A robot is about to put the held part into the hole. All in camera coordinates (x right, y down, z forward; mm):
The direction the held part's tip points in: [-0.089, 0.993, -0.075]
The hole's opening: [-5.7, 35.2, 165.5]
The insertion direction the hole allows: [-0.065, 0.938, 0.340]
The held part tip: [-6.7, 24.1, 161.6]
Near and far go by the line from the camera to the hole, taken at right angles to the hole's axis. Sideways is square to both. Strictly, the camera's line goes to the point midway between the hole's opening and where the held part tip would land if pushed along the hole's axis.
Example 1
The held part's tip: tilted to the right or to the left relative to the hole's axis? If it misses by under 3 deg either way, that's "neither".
neither

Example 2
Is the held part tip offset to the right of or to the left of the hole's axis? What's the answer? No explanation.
Left

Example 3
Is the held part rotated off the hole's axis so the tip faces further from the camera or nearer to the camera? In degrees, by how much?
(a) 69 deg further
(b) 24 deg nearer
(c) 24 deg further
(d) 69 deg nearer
b

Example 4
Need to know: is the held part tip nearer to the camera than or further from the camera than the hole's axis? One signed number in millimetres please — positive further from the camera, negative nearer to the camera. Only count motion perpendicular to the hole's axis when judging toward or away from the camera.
0
